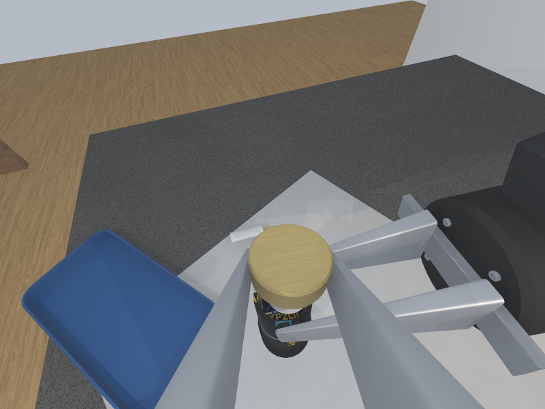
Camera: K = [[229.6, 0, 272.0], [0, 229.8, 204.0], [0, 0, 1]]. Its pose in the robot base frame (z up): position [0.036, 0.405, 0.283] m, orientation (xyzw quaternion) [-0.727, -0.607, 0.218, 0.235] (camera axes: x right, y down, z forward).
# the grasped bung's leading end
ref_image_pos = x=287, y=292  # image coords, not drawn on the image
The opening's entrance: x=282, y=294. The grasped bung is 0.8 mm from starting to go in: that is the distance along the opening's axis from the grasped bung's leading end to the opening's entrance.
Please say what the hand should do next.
Swing the grasped bung's tail end 3.1° left, pivoting on its leading end. Shift the grasped bung 2 mm left and 1 mm to the near side. Then slide it straight in.

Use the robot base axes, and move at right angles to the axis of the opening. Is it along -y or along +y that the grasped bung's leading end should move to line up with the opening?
-y

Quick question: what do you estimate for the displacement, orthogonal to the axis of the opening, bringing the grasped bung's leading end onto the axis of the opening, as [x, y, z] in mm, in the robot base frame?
[0.3, -2.5, 0.0]

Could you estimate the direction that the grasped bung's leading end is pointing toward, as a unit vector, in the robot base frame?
[0.15, -0.05, -0.99]

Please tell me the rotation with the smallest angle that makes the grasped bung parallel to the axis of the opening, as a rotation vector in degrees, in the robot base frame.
[3, 1, 0]
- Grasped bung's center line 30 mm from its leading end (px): x=289, y=263
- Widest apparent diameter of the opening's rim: 50 px
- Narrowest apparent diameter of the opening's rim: 49 px
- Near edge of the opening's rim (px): x=284, y=320
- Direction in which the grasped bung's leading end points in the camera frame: [0.01, 0.73, 0.69]
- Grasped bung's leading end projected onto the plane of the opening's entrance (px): x=287, y=293
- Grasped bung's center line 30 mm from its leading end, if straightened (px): x=286, y=265
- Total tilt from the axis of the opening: 3.3°
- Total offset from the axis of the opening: 3 mm
